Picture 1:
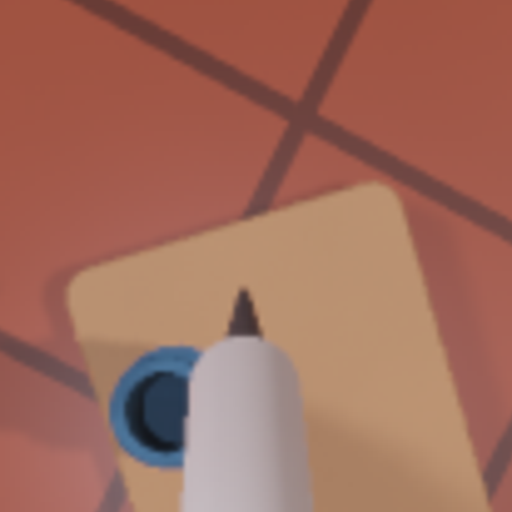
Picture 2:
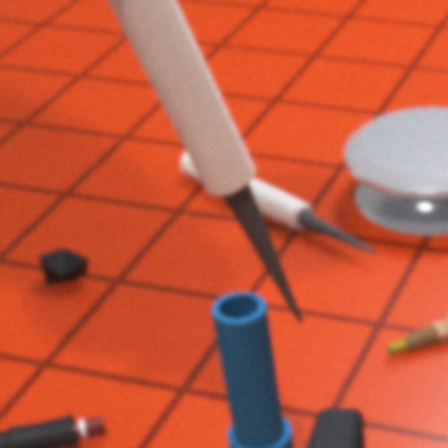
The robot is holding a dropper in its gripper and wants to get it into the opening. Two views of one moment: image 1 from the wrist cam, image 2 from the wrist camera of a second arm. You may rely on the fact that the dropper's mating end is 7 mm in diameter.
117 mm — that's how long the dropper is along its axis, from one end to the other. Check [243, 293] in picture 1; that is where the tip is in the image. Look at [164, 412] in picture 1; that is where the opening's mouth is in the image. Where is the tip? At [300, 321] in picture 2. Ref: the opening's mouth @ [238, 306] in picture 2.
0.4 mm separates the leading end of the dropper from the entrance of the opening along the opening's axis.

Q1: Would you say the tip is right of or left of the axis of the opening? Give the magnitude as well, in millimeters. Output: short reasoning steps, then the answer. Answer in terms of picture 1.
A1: Tip at [243, 293], opening at [164, 412]
Gap along the axis ≈ 0.4 mm
Pushed straight in, it lands at [243, 293]
Its miss has a component of 80.6 px right
Scale that way ≈ 8.01 px/mm
Offset = 80.6 / 8.01 = 10.1 mm
Final answer: Right, 10.1 mm
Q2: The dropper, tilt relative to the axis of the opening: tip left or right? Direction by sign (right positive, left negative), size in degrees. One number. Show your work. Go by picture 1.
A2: Tip at [243, 293]
50 mm back along its center line: [245, 411]
If it were straight, that would be at [240, 272]
The difference has a component of 3.9 px right
At about 9.84 px/mm, that's 3.9 / 9.84 = 0.4 mm
Its back end leans asin(0.4 / 50) = 0° that way
Final answer: 0
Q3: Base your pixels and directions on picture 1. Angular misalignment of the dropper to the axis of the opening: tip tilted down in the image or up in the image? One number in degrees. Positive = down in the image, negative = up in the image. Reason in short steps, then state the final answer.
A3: Tip at [243, 293]
50 mm back along its center line: [245, 411]
If it were straight, that would be at [240, 272]
The difference has a component of 138.3 px down in the image
At about 10.06 px/mm, that's 138.3 / 10.06 = 13.7 mm
Its back end leans asin(13.7 / 50) = 16° that way, so its tip points up in the image
Final answer: -16
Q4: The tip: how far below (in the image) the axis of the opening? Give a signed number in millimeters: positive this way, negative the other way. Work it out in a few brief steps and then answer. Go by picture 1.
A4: Tip at [243, 293], opening at [164, 412]
Gap along the axis ≈ 0.4 mm
Pushed straight in, it lands at [243, 293]
Its miss has a component of 119.4 px up in the image
Scale that way ≈ 8.17 px/mm
Offset = 119.4 / 8.17 = 14.6 mm
Final answer: -14.6
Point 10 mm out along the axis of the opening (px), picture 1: [161, 413]
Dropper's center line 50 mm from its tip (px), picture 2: [216, 150]
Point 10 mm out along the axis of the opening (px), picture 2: [233, 273]
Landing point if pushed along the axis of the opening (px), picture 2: [301, 322]
